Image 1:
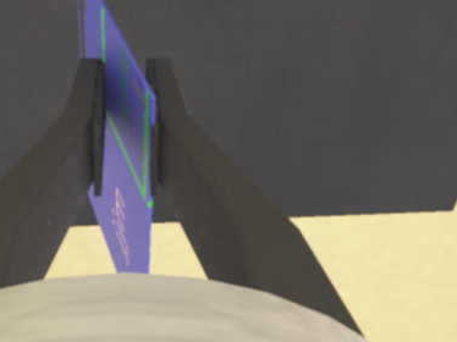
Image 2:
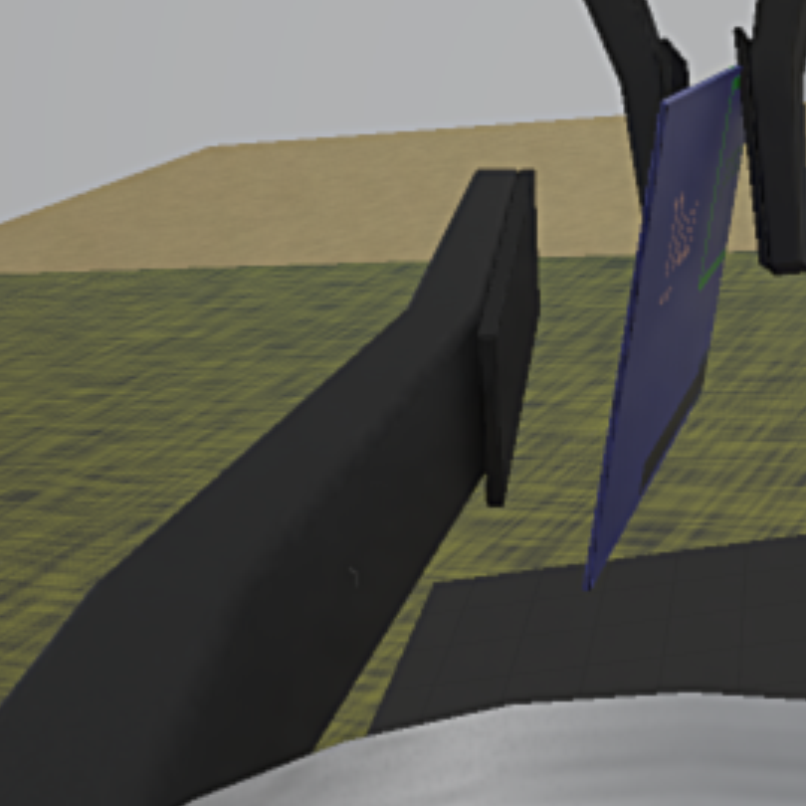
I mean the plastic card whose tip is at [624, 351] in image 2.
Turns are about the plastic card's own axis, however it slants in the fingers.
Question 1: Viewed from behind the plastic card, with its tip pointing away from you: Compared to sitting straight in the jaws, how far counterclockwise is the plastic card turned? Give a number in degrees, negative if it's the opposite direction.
18

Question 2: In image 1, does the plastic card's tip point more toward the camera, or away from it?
away

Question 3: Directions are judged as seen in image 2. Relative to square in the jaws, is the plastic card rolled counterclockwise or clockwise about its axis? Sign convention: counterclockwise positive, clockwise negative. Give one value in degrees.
-18
